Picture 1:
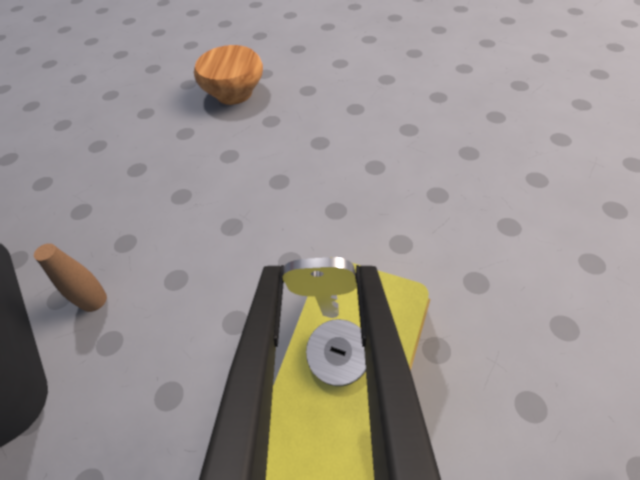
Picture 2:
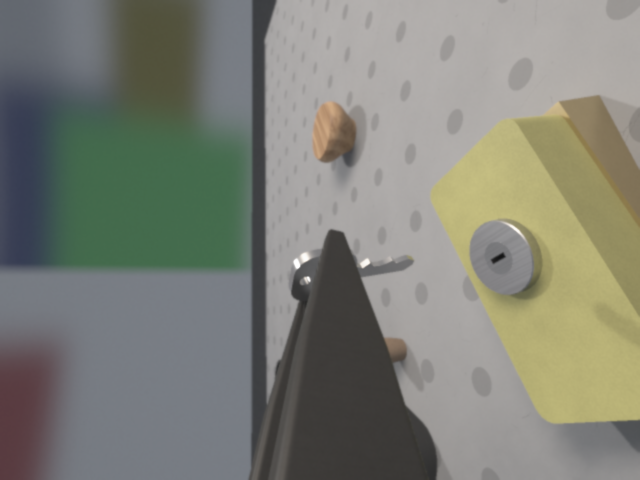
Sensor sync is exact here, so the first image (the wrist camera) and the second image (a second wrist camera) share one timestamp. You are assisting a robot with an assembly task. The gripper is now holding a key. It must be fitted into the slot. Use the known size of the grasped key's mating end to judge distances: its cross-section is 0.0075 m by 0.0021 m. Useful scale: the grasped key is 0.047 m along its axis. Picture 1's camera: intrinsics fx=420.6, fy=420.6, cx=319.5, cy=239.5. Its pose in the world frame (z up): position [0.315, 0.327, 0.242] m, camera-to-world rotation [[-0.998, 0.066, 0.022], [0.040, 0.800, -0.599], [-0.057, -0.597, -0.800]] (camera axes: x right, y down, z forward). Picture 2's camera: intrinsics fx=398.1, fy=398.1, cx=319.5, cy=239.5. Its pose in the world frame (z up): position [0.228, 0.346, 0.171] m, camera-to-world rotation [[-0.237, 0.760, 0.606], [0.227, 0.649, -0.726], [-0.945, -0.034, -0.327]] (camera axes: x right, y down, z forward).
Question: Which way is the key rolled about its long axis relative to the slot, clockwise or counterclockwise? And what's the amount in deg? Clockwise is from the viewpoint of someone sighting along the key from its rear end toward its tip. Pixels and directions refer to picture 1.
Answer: 21° counterclockwise
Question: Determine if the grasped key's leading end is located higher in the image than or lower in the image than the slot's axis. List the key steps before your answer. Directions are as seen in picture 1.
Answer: Tip at [333, 315], slot at [337, 351]
Gap along the axis ≈ 39.6 mm
Pushed straight in, it lands at [342, 334]
Its miss has a component of 17.1 px up in the image
Scale that way ≈ 2.12 px/mm
Offset = 17.1 / 2.12 = 8.1 mm
Answer: Higher
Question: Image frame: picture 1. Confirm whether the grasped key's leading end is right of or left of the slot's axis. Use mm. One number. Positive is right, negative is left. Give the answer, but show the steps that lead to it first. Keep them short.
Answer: Tip at [333, 315], slot at [337, 351]
Gap along the axis ≈ 39.6 mm
Pushed straight in, it lands at [342, 334]
Its miss has a component of 5.2 px right
Scale that way ≈ 2.08 px/mm
Offset = 5.2 / 2.08 = 2.5 mm
Answer: 2.5
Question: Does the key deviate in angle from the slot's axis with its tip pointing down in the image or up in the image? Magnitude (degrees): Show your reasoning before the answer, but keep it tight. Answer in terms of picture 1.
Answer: Tip at [333, 315]
30 mm back along its center line: [322, 285]
If it were straight, that would be at [322, 294]
The difference has a component of 9.1 px up in the image
At about 2.89 px/mm, that's 9.1 / 2.89 = 3.1 mm
Its rear end leans asin(3.1 / 30) = 6° that way, so its tip points down in the image
Answer: 6° down
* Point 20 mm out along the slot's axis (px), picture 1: [333, 344]
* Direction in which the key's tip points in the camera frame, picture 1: [0.14, 0.49, 0.86]
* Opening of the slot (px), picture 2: [498, 258]
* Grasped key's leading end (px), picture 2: [412, 260]
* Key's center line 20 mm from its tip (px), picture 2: [364, 268]
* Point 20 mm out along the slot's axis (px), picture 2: [461, 269]
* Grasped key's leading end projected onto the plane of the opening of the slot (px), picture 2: [487, 240]
